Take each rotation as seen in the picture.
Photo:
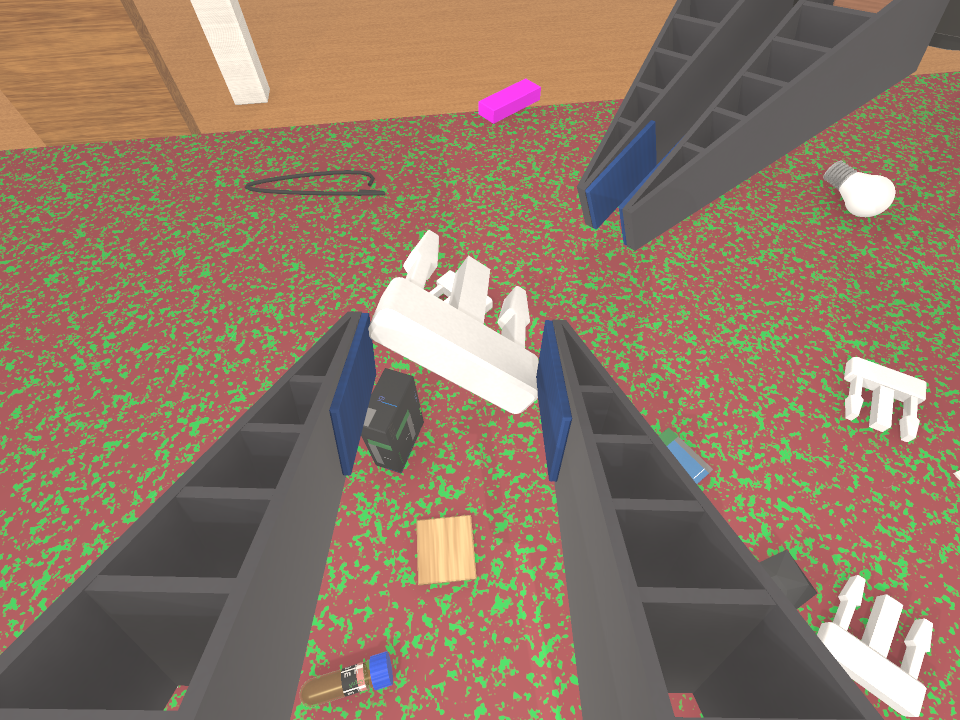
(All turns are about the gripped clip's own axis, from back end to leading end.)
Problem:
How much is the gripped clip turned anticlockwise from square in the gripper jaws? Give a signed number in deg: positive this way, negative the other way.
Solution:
-31
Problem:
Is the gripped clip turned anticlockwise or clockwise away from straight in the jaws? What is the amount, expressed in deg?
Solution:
31 deg clockwise
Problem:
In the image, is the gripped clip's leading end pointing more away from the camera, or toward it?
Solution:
Away
